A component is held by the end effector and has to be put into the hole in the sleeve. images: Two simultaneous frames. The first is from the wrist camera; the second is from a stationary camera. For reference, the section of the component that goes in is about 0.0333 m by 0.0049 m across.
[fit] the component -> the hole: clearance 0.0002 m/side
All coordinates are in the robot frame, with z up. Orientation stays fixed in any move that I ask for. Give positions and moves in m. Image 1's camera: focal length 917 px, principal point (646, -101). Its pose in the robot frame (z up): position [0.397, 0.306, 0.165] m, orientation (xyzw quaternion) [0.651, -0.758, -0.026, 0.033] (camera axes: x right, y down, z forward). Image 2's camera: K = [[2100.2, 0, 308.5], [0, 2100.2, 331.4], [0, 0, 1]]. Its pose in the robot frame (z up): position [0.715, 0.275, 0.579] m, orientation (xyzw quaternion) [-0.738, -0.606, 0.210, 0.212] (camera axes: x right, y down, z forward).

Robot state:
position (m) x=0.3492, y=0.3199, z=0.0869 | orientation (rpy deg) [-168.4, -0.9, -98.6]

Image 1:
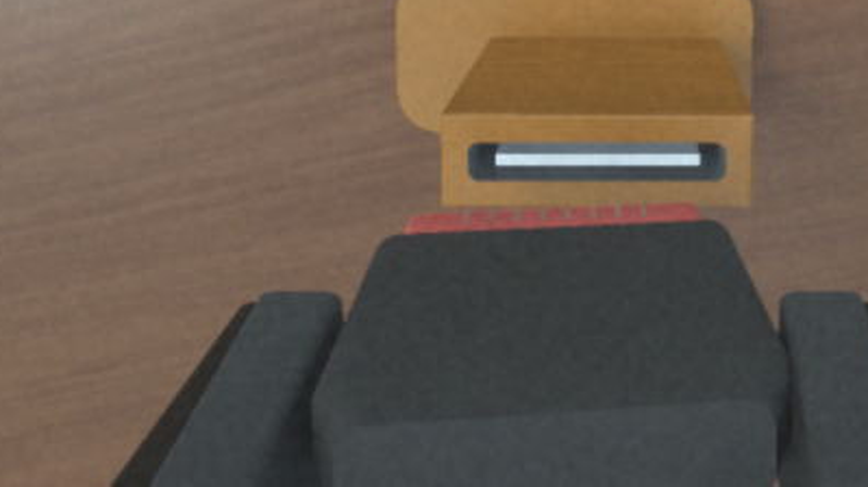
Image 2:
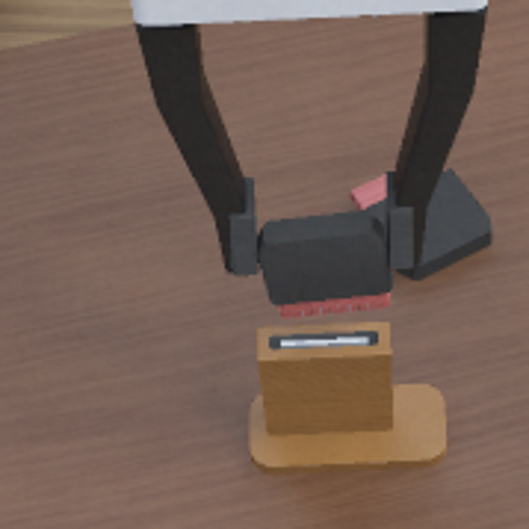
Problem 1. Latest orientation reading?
[-168.4, -0.9, -98.6]

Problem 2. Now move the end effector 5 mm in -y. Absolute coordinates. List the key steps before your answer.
Now at x=0.3492, y=0.3199, z=0.0869
Move by x=0.0000, y=-0.0050, z=0.0000
x: 0.3492 + 0.0000 = 0.3492
y: 0.3199 - 0.0050 = 0.3149
z: 0.0869 + 0.0000 = 0.0869
Final answer: x=0.3492, y=0.3149, z=0.0869

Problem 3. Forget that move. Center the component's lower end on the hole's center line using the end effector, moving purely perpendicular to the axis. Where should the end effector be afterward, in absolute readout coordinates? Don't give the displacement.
x=0.3513, y=0.3152, z=0.0869
